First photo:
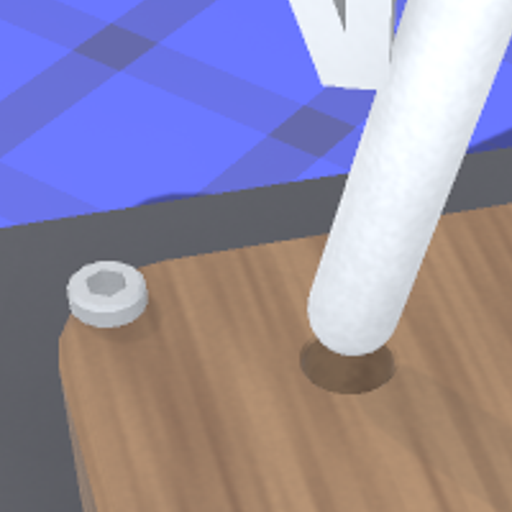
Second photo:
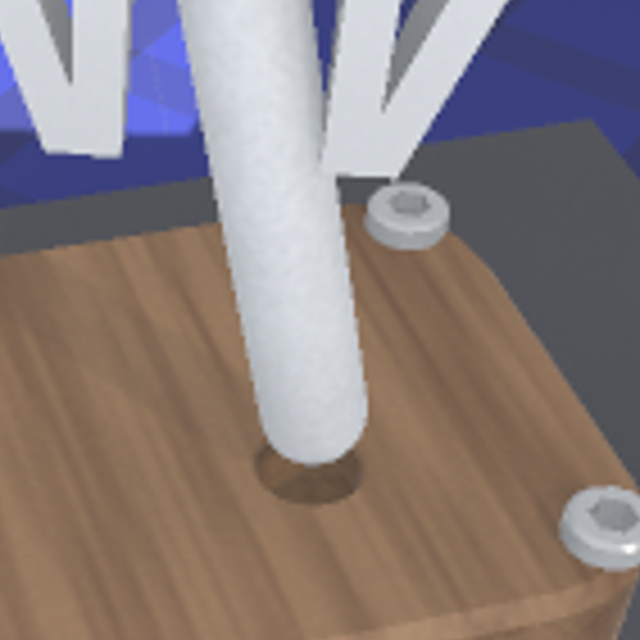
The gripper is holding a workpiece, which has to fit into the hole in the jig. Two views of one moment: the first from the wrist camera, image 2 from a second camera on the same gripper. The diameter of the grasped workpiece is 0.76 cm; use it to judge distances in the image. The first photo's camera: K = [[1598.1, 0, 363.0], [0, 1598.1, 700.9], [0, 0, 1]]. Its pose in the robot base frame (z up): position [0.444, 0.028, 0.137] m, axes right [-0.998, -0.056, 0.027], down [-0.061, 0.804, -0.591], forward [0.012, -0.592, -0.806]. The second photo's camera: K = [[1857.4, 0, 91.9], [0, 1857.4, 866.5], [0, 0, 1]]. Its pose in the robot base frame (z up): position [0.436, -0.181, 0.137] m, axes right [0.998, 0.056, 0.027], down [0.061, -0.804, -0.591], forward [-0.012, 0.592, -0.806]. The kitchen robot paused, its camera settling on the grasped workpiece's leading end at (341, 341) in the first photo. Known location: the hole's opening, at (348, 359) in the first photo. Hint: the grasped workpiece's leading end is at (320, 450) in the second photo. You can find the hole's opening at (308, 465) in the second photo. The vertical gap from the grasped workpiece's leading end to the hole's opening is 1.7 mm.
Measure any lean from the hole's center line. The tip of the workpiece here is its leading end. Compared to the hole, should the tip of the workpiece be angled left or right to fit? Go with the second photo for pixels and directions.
Left.

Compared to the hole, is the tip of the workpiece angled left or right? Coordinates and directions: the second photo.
Right.
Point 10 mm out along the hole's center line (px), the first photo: (351, 263)
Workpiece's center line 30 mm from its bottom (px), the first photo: (457, 24)
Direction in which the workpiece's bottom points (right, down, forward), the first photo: [-0.28, 0.56, 0.78]
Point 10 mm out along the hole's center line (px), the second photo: (326, 354)
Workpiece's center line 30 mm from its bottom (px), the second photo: (255, 68)
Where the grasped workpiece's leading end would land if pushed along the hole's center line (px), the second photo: (317, 468)
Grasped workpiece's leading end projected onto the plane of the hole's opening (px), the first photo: (341, 357)
